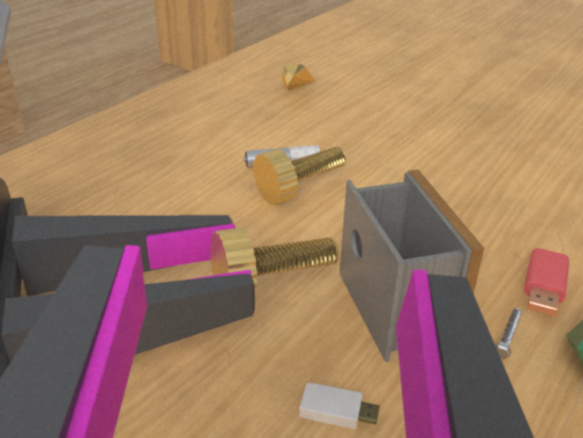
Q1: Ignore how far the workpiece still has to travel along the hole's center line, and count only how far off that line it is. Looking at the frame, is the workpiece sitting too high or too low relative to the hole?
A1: Too low
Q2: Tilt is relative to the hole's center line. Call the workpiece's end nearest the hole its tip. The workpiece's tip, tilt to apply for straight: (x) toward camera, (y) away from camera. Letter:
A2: x
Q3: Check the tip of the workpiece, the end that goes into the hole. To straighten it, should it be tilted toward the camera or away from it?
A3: Toward the camera
